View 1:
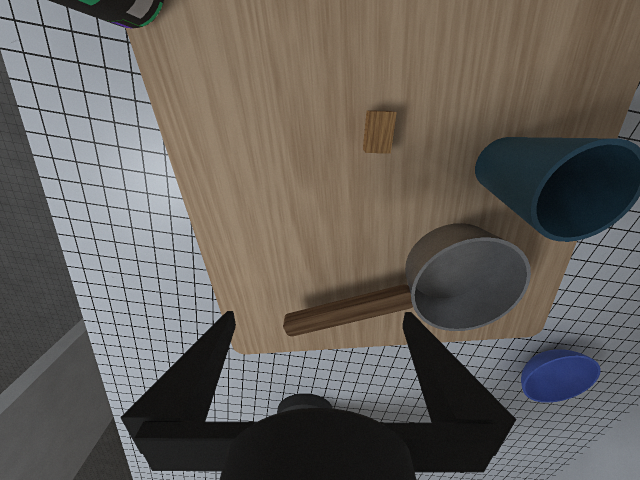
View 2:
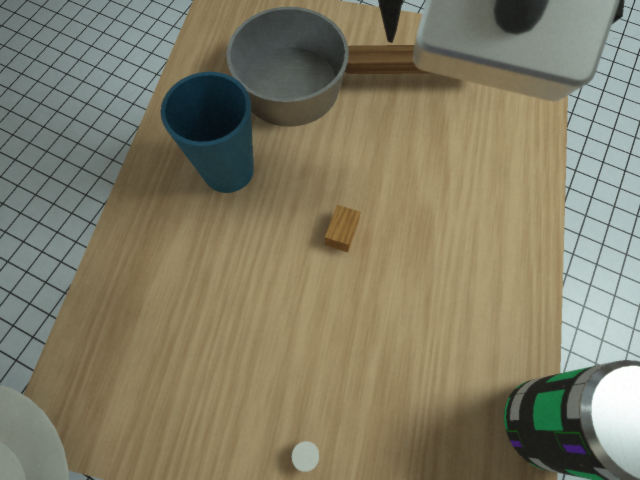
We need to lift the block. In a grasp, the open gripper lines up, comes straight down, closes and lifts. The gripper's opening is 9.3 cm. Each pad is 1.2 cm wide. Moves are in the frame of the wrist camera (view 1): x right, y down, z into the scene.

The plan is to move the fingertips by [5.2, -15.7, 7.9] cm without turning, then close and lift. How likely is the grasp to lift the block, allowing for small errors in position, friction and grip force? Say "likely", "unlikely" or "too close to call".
too close to call

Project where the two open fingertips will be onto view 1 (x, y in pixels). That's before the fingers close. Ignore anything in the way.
[325, 104] and [436, 105]

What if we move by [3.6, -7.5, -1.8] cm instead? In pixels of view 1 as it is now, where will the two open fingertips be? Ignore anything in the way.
[296, 174] and [488, 175]

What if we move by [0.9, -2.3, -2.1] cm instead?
[238, 282] and [435, 283]
